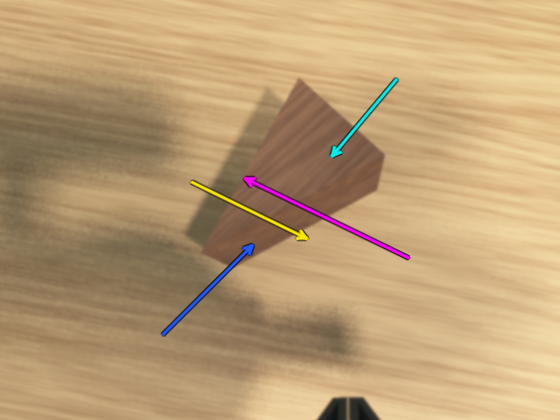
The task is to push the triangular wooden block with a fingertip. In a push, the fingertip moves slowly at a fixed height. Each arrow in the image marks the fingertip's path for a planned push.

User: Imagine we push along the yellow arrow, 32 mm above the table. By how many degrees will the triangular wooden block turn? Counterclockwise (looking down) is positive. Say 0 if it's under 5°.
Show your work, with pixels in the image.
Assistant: The push goes from [191, 182] to [306, 238].
In the image, it goes mostly right.
The center of mass is at [302, 178]. Projected to the push's height, it's at [299, 170].
The push's line passes below the center of mass.
Pushing right, below the center of mass, turns it counterclockwise.
Answer: 55
